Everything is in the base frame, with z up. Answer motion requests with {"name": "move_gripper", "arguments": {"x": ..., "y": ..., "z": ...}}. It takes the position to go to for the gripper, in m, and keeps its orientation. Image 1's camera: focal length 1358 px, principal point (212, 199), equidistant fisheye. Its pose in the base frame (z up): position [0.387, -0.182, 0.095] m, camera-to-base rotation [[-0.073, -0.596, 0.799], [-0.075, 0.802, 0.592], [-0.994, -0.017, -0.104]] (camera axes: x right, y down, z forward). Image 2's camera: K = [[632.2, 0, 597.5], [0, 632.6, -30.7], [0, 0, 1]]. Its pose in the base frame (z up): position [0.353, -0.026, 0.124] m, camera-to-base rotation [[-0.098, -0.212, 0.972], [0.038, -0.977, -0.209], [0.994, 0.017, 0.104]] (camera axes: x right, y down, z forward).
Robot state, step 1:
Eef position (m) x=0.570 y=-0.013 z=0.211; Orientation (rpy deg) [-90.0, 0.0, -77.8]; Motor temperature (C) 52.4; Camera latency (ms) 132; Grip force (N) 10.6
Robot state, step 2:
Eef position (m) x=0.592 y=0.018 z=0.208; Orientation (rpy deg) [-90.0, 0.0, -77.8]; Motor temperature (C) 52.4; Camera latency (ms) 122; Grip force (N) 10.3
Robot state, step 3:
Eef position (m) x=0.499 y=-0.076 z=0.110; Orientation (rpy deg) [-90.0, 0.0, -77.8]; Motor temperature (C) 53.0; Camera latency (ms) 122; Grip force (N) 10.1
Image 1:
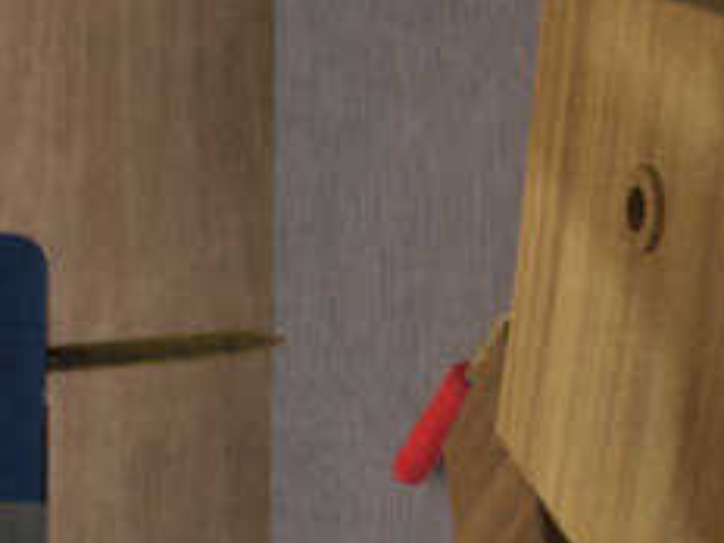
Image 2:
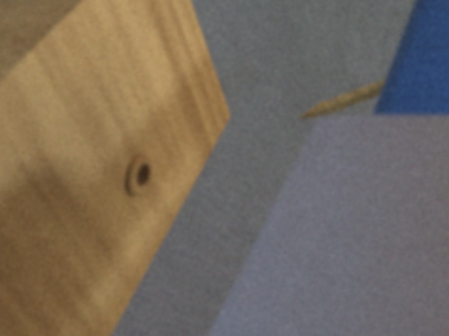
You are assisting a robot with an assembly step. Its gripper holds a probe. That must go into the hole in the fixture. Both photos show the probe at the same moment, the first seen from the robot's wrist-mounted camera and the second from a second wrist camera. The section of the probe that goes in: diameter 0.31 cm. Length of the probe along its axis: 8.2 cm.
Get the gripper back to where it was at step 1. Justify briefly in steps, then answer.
Now at x=0.499 y=-0.076 z=0.110
Move by x=0.071 y=0.063 z=0.101
x: 0.499 + 0.071 = 0.570
y: -0.076 + 0.063 = -0.013
z: 0.110 + 0.101 = 0.211
Answer: {"name": "move_gripper", "arguments": {"x": 0.570, "y": -0.013, "z": 0.211}}

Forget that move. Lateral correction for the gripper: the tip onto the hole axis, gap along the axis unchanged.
{"name": "move_gripper", "arguments": {"x": 0.502, "y": -0.091, "z": 0.110}}
